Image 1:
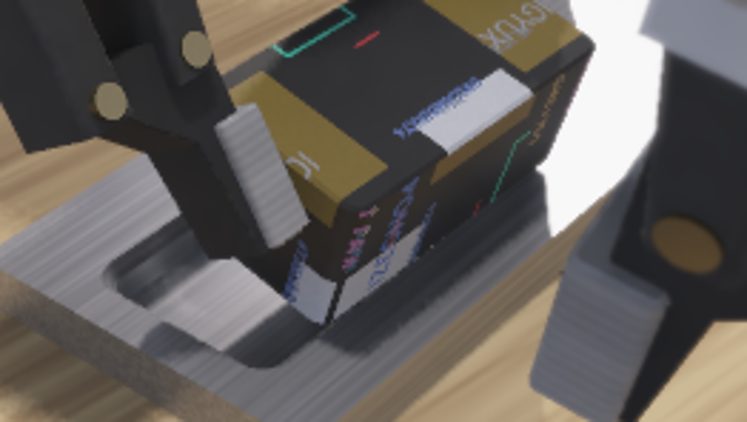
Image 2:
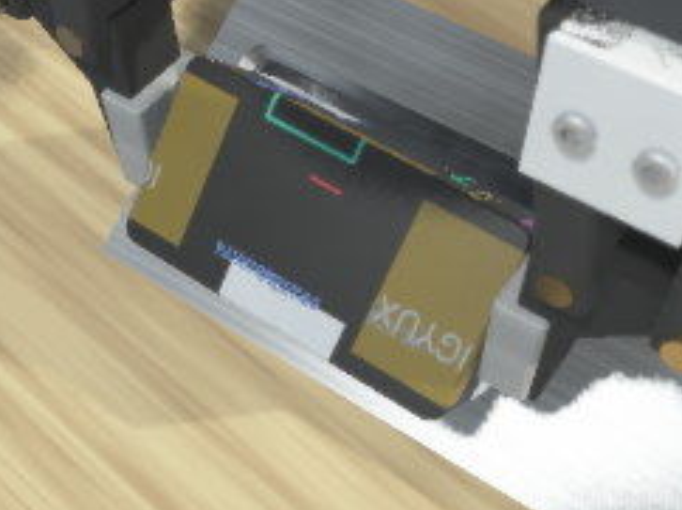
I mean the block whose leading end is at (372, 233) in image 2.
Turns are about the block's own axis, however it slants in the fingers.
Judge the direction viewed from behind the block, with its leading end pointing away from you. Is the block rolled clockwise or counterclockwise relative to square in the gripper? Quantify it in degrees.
Clockwise, 1°
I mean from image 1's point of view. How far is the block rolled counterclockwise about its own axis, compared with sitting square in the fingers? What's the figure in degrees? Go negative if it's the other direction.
-1
